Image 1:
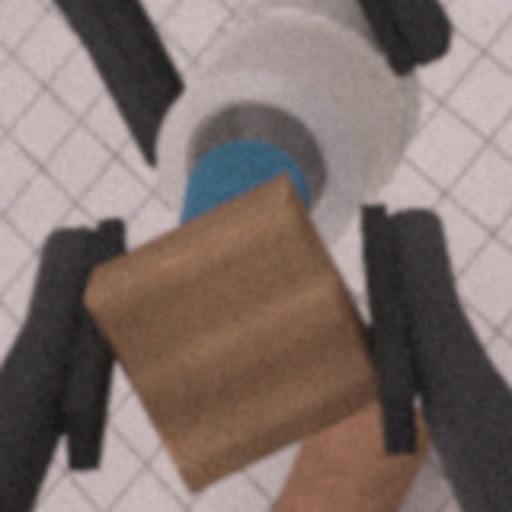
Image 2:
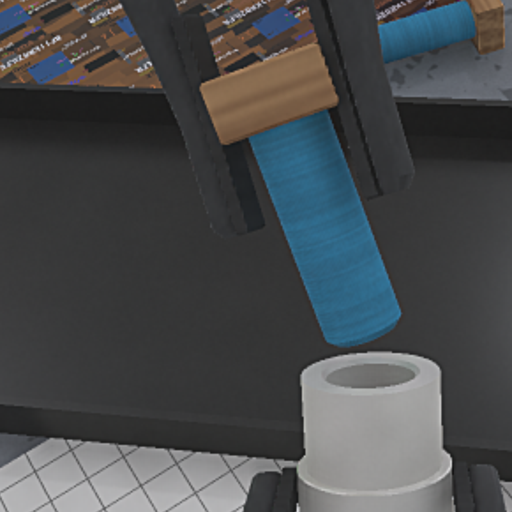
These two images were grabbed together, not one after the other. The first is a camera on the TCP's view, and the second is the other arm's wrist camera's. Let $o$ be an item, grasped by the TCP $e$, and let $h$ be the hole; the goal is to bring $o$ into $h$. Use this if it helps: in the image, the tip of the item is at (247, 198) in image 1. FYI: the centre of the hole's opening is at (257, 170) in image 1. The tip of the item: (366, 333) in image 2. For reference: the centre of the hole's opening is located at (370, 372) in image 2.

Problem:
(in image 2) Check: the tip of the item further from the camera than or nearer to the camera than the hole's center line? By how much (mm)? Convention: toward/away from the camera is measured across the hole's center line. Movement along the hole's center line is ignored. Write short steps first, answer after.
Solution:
Image 2: tip at (366, 333), hole at (370, 372)
Image 1: tip at (247, 198), hole at (257, 170)
Let g be the gap along the axis, d the offset away from image 2's camera, and s the offset to the right in image 2
s ≈ -0.4 mm
In image 2 it looks 6.1 mm out along the axis: 0.95 g + 0.3 d = 6.1
In image 1 it looks 0.8 mm across the axis (right is positive): 0.89 d - 0.46 s = 0.8
Solving: g = 6.2 mm, d = 0.7 mm
=> further, 0.7 mm

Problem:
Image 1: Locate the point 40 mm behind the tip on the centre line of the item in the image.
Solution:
(239, 331)

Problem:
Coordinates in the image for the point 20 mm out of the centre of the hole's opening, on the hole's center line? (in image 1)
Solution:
(199, 253)

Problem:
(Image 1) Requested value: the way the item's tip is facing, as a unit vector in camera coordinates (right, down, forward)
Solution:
[0.01, -0.12, 0.99]

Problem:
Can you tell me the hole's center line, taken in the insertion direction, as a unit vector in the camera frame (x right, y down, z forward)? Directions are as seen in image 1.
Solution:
[0.27, -0.26, 0.93]

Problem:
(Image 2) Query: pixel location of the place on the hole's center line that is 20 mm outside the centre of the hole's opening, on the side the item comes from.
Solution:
(365, 247)

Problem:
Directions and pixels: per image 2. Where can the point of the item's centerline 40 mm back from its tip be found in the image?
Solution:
(275, 89)

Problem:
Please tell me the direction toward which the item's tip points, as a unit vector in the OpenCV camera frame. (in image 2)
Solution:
[0.33, 0.92, 0.21]

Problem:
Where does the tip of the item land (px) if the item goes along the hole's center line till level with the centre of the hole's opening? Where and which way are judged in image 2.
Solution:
(367, 371)

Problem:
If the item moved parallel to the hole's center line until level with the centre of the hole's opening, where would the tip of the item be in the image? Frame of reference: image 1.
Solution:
(263, 174)

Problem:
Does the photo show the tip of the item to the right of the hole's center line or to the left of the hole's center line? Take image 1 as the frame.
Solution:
right

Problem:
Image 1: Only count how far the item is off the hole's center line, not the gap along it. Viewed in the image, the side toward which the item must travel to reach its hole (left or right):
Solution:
Left

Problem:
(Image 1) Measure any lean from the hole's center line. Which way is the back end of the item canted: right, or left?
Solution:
It's canted right.

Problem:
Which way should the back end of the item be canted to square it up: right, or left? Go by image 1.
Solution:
It should be canted left.
